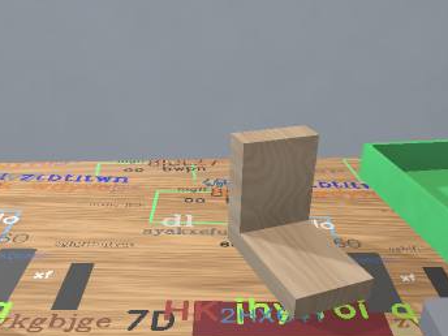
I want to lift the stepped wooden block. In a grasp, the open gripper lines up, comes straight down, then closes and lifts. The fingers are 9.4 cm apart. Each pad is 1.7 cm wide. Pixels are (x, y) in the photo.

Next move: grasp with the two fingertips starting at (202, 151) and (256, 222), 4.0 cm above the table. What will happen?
It's held firmly, and lifts cleanly.
